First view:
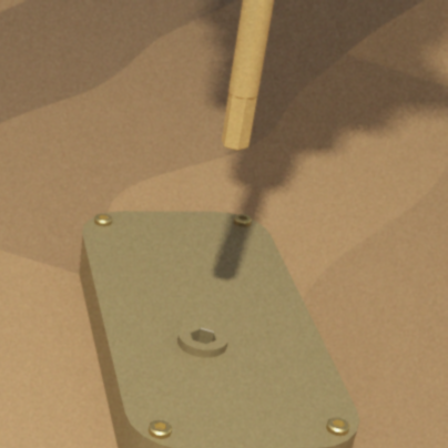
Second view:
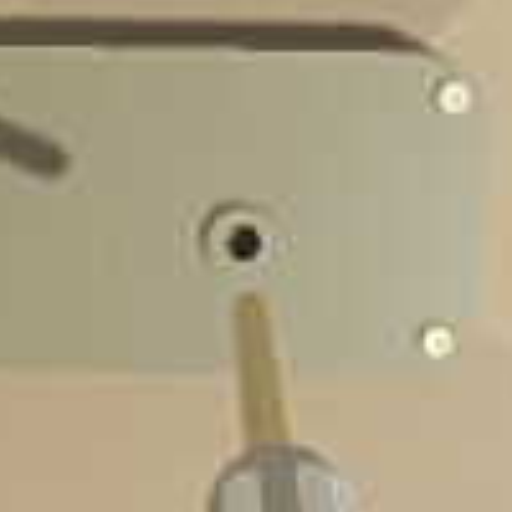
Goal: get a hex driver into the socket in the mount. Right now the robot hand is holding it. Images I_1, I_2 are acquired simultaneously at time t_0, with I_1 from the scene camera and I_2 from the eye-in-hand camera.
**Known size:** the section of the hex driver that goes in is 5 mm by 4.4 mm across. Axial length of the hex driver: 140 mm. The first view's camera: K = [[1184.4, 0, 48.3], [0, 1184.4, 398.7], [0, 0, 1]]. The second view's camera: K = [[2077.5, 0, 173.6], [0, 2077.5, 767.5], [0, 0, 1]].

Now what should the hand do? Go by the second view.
It's lined up and straight, so guide it straight in.
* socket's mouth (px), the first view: [203, 335]
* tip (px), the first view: [234, 145]
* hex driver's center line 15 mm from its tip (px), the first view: [247, 64]
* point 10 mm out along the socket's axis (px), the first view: [210, 293]
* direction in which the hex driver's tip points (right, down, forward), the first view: [-0.06, 0.80, 0.60]
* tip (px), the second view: [251, 309]
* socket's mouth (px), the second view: [242, 242]
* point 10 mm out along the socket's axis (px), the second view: [244, 257]
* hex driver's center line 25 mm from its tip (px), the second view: [258, 359]
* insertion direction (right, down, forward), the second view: [0.00, -0.42, 0.91]
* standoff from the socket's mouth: 41.3 mm
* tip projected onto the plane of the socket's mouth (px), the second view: [242, 242]
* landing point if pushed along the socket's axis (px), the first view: [203, 335]
